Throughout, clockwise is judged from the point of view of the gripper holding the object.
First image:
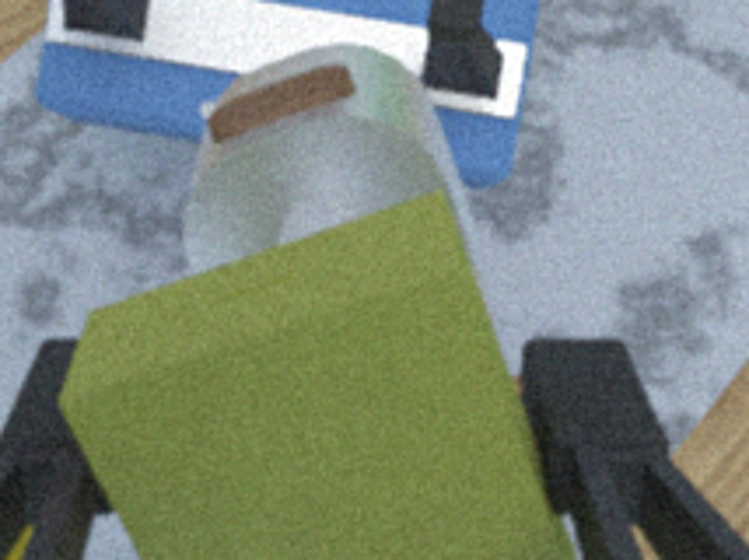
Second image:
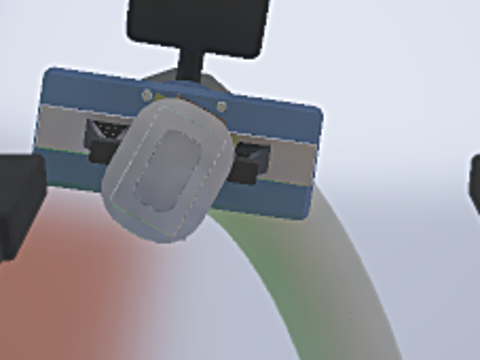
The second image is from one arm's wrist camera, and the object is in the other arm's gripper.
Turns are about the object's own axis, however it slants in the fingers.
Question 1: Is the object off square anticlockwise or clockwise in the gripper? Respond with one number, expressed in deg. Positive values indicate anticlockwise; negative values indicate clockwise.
+21
